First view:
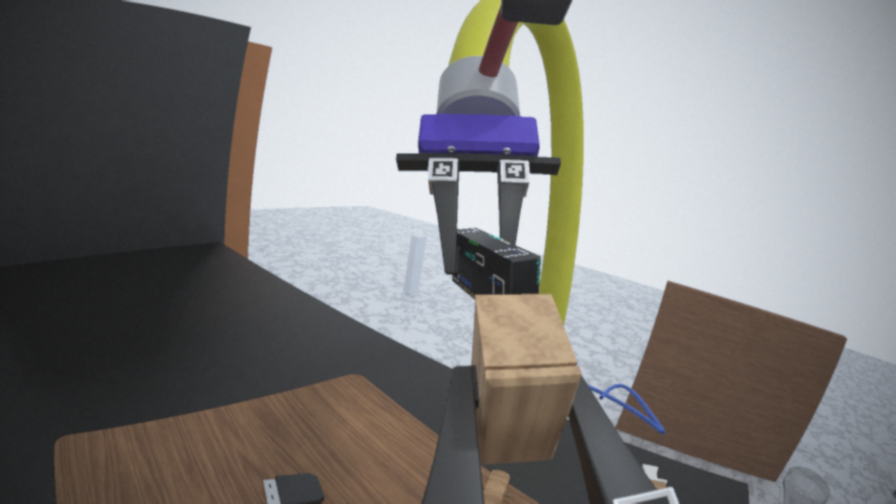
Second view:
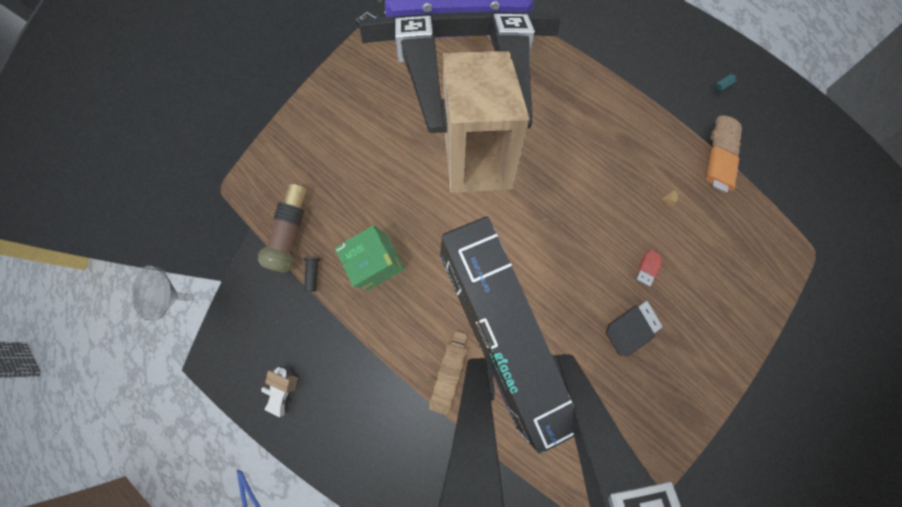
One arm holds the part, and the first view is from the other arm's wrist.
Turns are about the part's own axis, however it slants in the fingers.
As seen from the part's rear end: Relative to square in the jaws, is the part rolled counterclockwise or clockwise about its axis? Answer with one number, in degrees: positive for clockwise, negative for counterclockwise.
+1.9

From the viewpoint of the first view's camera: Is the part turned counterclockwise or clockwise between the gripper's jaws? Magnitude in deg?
Counterclockwise, 1.9 degrees

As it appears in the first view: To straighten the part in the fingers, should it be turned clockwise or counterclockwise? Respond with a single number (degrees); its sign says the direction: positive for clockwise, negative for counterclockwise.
+1.9

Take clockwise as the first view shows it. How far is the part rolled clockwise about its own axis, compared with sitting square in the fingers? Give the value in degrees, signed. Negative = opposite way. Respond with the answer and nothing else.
-1.9
